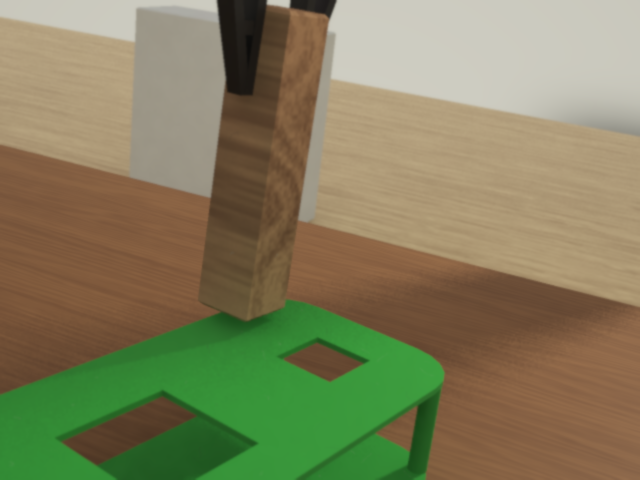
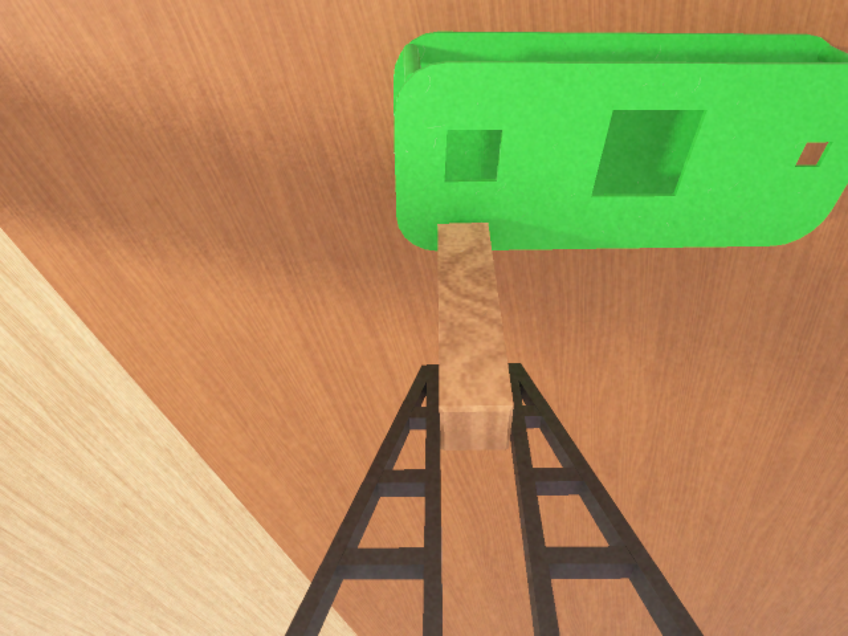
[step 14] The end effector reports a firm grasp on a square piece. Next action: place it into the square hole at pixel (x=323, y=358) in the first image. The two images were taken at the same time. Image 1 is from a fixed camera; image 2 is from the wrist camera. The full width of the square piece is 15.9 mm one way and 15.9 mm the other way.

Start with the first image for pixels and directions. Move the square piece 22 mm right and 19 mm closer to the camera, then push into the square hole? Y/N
No. Swing the square piece's rear end 2° left and 3° closer to the camera, pivoting on its tip. Twist it 4° clockwise, as seen from its rear end. Then make that move, and guide it straight in.
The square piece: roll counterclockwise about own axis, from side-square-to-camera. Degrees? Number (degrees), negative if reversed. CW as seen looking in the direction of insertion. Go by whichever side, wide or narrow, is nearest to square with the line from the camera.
-36
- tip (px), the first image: (241, 307)
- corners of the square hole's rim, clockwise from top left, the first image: (275, 356), (317, 337), (370, 360), (329, 382)
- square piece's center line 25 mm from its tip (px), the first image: (254, 214)
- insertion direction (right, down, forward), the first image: [-0.11, 0.94, 0.34]
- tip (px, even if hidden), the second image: (462, 242)
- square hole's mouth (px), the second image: (472, 156)
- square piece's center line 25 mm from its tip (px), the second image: (465, 290)
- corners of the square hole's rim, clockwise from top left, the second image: (447, 130), (503, 130), (497, 181), (444, 181)
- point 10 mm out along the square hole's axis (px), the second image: (477, 172)
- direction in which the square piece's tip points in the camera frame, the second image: [0.01, -0.67, 0.75]
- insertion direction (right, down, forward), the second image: [-0.05, -0.67, 0.74]
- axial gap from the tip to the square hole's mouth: 3 mm
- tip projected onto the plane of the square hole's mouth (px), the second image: (461, 237)
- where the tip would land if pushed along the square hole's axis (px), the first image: (240, 316)
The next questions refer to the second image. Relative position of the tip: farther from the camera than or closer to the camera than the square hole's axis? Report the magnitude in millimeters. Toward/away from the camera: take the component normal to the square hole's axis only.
27 mm farther
